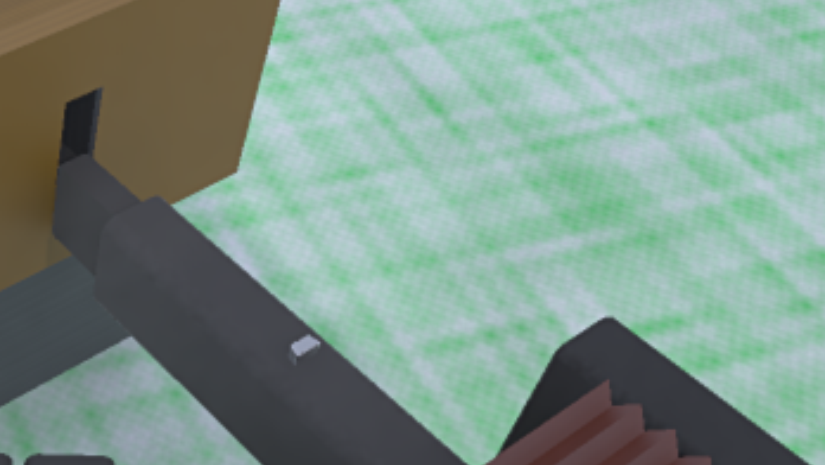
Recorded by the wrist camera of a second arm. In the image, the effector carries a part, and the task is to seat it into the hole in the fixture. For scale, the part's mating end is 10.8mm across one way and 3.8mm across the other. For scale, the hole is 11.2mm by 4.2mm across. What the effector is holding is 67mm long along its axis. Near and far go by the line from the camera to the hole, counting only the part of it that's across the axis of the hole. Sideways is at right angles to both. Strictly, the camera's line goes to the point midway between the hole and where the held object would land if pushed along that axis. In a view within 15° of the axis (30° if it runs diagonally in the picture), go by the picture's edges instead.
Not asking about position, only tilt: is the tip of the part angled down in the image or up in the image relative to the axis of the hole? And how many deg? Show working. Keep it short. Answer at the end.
Tip at (68, 193)
30 mm back along its center line: (257, 370)
If it were straight, that would be at (255, 375)
The difference has a component of 4.9 px up in the image
At about 10.23 px/mm, that's 4.9 / 10.23 = 0.5 mm
Its rear end leans asin(0.5 / 30) = 1° that way, so its tip points down in the image
Answer: Down, 1 deg

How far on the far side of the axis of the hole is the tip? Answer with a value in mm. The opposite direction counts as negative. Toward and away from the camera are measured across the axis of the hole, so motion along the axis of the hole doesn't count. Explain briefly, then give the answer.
Tip at (68, 193), hole at (78, 136)
Gap along the axis ≈ 0.3 mm
Pushed straight in, it lands at (66, 192)
Its miss has a component of 29.3 px away from the camera
Scale that way ≈ 4.86 px/mm
Offset = 29.3 / 4.86 = 6.0 mm
Answer: 6.0

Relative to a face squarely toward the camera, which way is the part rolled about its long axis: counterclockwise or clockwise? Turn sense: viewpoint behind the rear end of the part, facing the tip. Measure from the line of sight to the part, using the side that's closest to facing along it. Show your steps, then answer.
Across its tip, its midline runs from (55, 199) to (80, 187)
Square to the camera, that would run from (56, 205) to (79, 181)
So it's rolled about 35° clockwise
Answer: Clockwise

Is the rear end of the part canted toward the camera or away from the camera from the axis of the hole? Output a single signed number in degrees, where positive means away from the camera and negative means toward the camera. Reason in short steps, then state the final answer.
Tip at (68, 193)
30 mm back along its center line: (257, 370)
If it were straight, that would be at (255, 375)
The difference has a component of 2.4 px toward the camera
At about 3.75 px/mm, that's 2.4 / 3.75 = 0.6 mm
Its rear end leans asin(0.6 / 30) = 1° that way, so its tip points away from the camera
Answer: -1
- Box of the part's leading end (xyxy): [52, 153, 84, 232]
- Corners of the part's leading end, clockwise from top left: (58, 165), (84, 153), (77, 219), (52, 232)
